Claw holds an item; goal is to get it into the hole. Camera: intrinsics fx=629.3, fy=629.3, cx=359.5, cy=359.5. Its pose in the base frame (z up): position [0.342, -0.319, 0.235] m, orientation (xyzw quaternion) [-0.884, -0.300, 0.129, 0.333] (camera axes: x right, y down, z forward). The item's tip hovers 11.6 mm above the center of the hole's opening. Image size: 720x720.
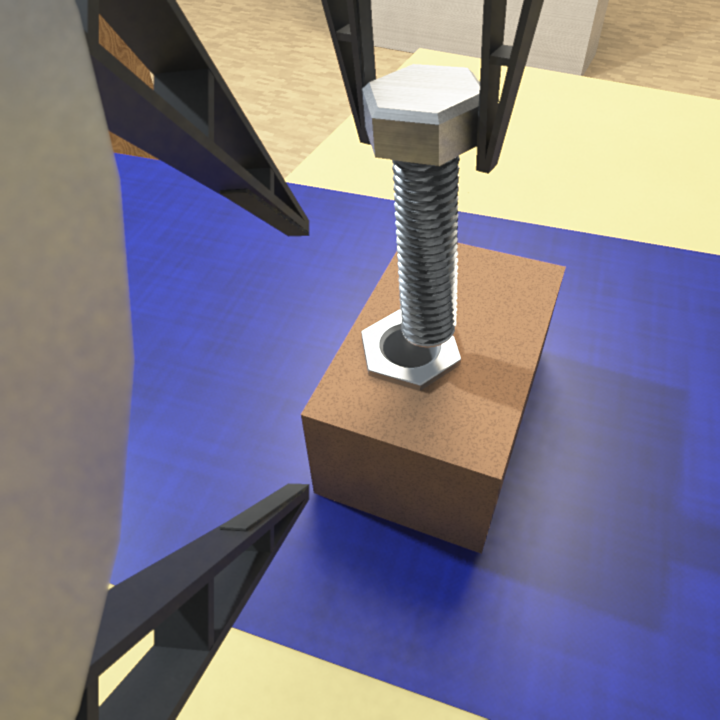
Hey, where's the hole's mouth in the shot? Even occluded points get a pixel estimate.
(410, 344)
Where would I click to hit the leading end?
(428, 329)
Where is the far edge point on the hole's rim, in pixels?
(411, 325)
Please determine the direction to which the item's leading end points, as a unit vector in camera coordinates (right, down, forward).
[0.09, 0.69, 0.72]
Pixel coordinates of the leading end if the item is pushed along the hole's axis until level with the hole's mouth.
(426, 351)
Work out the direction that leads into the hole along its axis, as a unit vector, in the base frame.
[0.00, 0.00, -1.00]
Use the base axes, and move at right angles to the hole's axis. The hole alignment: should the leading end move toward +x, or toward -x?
-x
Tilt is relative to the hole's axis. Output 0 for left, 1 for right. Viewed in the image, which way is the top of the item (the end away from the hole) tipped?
0
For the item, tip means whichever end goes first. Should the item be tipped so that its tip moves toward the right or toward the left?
Its tip should move toward the left.
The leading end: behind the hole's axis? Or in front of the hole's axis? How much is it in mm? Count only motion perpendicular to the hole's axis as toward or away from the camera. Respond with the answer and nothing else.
in front, 3.0 mm
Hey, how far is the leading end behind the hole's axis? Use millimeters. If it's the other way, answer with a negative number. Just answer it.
-3.0
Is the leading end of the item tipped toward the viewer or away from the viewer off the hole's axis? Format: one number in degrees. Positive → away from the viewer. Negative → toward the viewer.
-1
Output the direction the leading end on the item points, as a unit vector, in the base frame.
[0.07, 0.01, -1.00]
